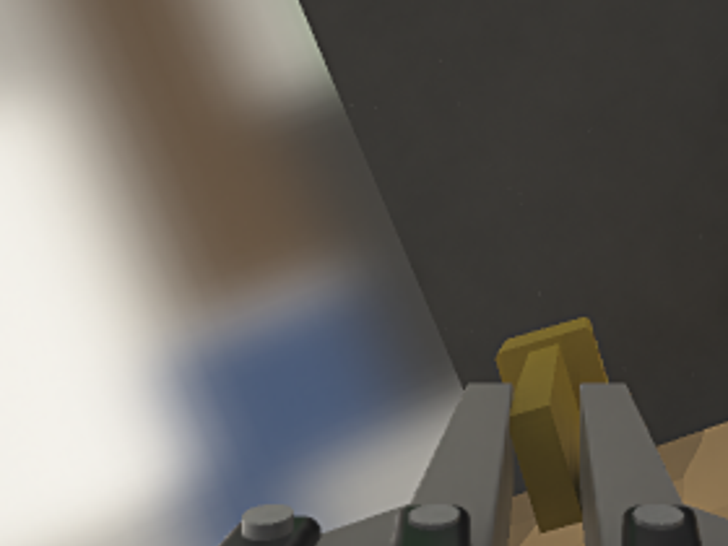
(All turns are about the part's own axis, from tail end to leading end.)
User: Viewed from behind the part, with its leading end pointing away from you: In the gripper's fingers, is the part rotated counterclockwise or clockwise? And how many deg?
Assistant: Counterclockwise, 17°

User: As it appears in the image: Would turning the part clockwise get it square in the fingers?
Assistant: Yes
